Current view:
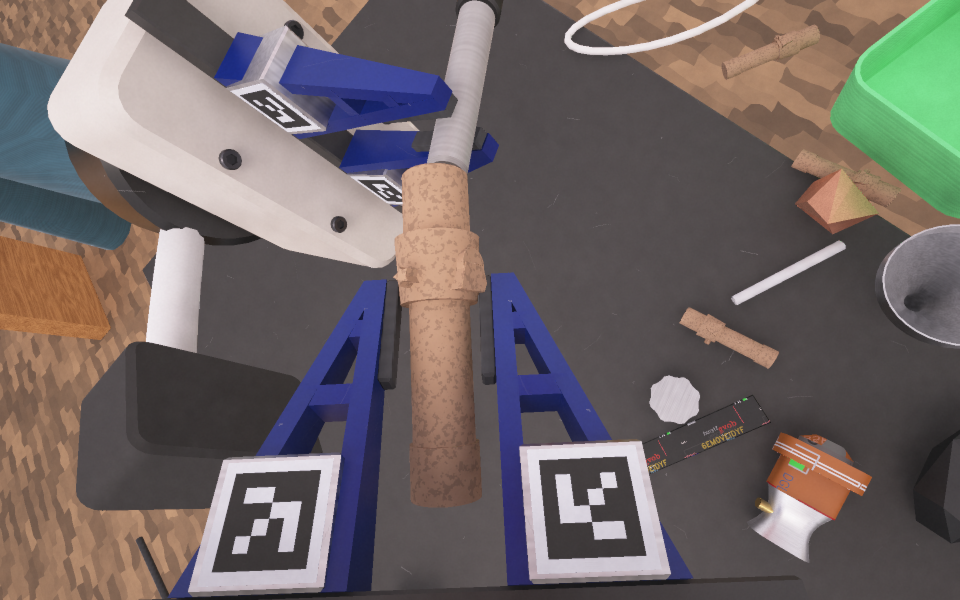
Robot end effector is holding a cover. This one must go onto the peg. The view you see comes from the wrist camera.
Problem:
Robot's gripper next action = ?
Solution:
Swing the cover's tail end 13° left and 8° to the near side, pivoting on its leading end. Shift the cover 2.1 mm right and 0.8 mm to the far side. Then guide it straight on.
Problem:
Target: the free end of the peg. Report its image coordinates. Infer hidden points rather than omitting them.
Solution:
(446, 171)
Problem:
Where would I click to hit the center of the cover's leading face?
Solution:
(434, 176)
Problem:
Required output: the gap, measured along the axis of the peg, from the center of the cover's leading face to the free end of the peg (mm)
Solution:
2.3
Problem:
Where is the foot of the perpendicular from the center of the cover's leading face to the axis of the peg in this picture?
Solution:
(444, 181)
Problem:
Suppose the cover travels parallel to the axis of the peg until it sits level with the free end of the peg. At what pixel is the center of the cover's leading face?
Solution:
(436, 166)
